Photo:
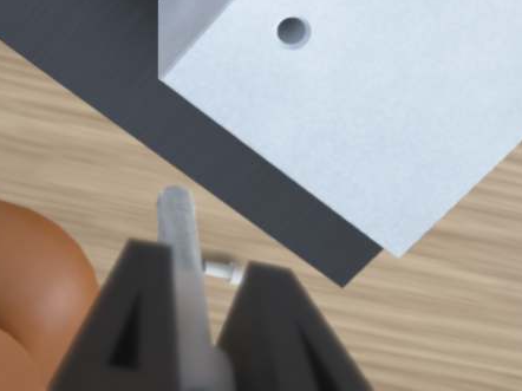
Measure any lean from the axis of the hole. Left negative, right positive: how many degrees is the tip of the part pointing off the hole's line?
-2°
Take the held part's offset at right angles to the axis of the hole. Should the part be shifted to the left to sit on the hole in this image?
No
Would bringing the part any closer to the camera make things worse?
No
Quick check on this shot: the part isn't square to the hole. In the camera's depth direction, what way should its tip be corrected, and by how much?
Toward the camera, 4°
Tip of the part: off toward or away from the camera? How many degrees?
Away, 4°
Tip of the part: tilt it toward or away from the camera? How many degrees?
Toward, 4°
